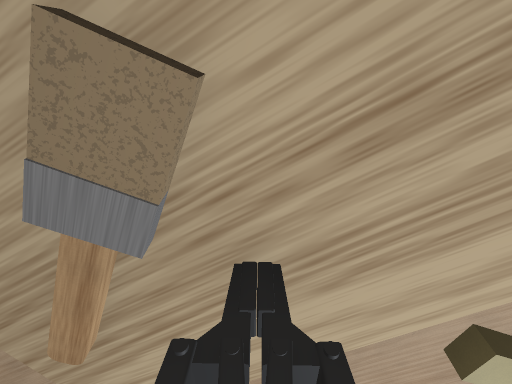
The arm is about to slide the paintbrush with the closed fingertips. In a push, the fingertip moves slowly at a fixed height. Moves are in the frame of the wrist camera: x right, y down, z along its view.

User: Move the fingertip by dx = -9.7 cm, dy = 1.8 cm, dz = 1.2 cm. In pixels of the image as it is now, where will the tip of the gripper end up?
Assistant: [50, 306]

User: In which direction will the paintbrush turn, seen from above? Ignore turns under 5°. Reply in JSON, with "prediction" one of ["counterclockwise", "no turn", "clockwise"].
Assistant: {"prediction": "clockwise"}

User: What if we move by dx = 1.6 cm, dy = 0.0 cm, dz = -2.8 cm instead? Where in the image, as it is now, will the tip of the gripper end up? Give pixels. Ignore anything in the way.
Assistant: [305, 299]
